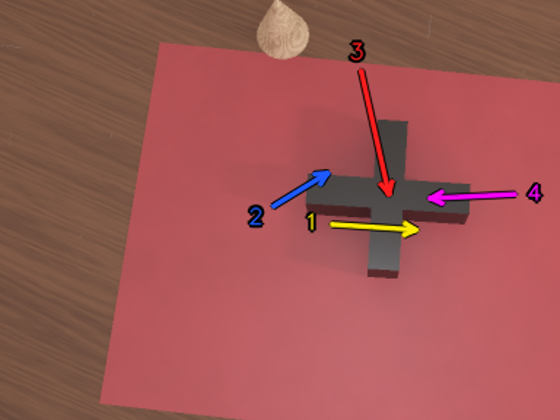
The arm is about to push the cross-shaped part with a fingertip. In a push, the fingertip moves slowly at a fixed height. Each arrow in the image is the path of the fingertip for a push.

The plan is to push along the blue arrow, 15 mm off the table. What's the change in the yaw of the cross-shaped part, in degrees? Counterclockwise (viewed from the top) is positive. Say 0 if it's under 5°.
-14
